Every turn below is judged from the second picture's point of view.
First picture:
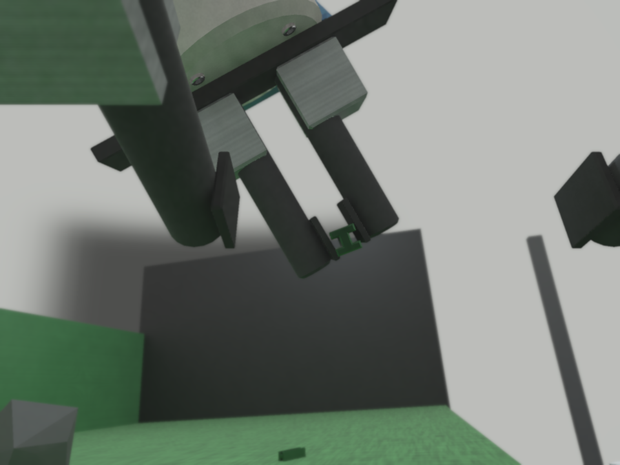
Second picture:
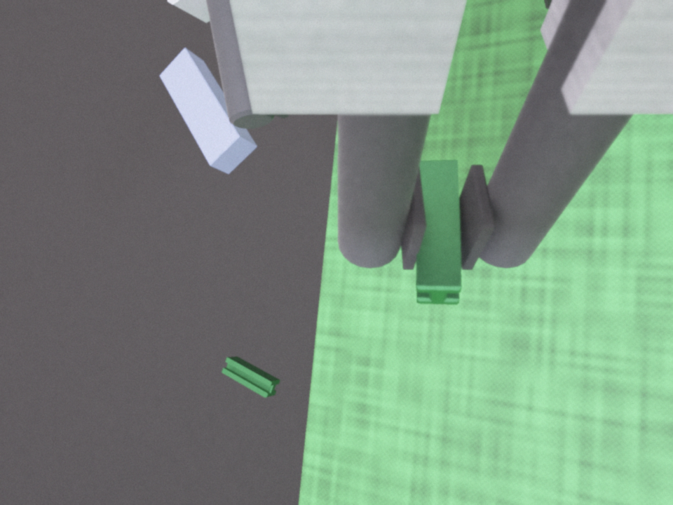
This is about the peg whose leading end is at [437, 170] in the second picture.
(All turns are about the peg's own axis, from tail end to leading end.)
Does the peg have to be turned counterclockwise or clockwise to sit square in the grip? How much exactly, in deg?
Clockwise, 10 deg

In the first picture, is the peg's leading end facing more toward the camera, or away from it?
Toward
